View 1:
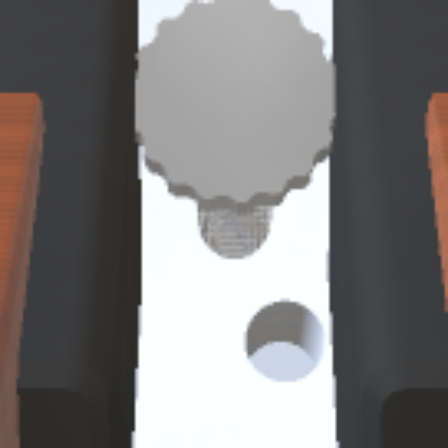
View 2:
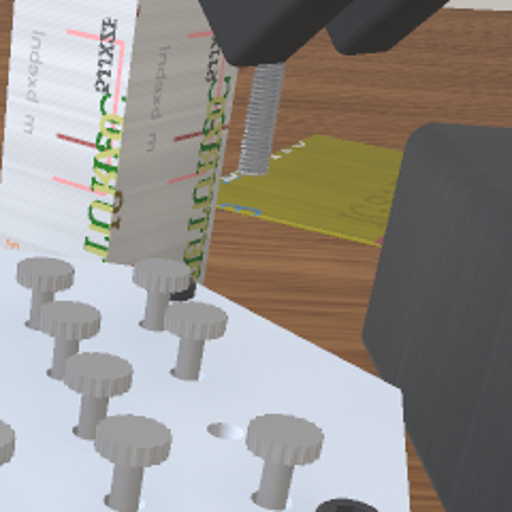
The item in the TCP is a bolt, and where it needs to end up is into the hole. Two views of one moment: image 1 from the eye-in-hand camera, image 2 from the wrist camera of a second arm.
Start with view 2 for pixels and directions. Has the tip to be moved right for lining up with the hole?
Yes

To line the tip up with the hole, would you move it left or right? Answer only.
Right

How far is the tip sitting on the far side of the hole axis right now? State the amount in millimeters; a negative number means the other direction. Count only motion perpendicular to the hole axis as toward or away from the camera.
-1.8

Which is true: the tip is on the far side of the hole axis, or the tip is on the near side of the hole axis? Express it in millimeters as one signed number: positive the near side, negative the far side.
+1.8
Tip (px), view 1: (234, 223)
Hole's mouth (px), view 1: (285, 341)
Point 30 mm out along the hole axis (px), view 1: (297, 226)
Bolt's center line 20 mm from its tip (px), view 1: (234, 105)
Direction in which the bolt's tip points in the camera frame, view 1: [0.00, 0.35, 0.94]
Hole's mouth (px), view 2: (225, 431)
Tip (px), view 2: (252, 171)
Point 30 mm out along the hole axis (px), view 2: (274, 158)
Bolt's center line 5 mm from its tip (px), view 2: (261, 120)
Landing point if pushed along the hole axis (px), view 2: (206, 435)
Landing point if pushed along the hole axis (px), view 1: (234, 334)
